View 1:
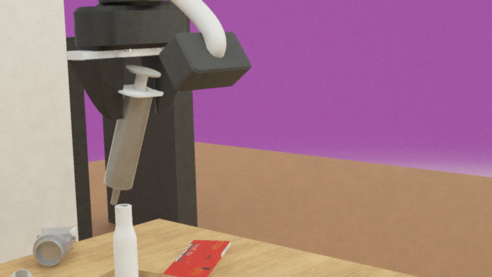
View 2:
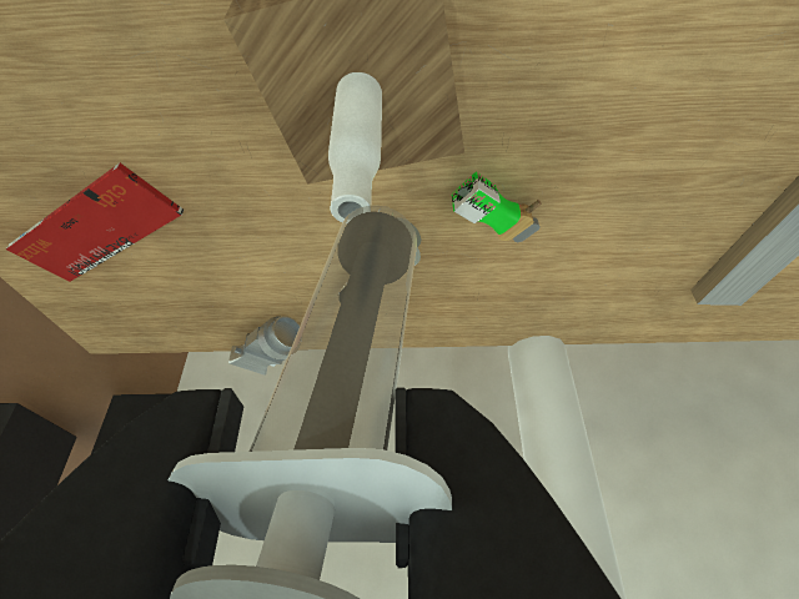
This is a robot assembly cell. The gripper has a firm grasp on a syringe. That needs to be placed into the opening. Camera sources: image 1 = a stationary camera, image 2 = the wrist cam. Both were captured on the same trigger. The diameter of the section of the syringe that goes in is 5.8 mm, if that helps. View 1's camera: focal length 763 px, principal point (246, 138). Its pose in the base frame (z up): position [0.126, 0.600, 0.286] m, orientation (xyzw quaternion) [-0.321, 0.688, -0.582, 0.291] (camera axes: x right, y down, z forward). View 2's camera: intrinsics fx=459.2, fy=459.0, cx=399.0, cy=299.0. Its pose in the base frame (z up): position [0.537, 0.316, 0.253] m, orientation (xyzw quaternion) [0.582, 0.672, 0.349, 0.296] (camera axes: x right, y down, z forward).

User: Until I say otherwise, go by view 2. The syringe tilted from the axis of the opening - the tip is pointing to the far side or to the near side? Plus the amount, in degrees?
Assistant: Far side, 15 deg
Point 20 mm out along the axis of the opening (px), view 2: (346, 259)
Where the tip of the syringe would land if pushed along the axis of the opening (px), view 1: (113, 209)
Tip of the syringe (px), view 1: (113, 203)
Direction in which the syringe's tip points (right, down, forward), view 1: [-0.25, 0.94, 0.24]
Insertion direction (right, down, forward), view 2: [-0.01, -0.81, 0.58]
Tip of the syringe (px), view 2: (385, 213)

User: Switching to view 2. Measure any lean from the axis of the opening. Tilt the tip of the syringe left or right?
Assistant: Left

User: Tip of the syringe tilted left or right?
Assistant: Right
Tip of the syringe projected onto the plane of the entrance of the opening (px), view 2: (385, 203)

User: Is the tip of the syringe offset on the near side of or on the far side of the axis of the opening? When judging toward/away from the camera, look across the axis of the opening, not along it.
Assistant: Near side

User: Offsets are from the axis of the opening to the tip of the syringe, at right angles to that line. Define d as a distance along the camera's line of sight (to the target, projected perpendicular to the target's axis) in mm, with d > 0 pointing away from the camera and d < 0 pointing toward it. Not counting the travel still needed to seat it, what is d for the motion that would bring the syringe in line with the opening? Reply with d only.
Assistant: 4
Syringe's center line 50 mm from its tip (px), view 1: (127, 142)
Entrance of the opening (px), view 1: (123, 205)
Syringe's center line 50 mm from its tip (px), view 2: (355, 322)
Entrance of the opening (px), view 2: (350, 210)
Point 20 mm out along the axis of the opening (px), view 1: (121, 180)

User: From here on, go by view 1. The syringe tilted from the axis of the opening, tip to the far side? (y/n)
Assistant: Yes

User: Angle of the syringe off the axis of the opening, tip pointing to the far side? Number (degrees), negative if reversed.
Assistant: 8
